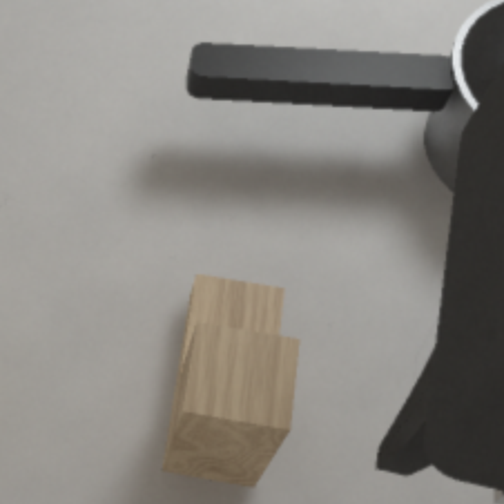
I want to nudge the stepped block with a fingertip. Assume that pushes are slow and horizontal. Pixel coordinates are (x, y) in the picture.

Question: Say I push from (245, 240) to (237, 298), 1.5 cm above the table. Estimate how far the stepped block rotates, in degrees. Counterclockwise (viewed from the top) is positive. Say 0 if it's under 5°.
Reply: 0

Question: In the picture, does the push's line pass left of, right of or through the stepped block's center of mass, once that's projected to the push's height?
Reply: Through it

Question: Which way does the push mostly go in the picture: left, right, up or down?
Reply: down
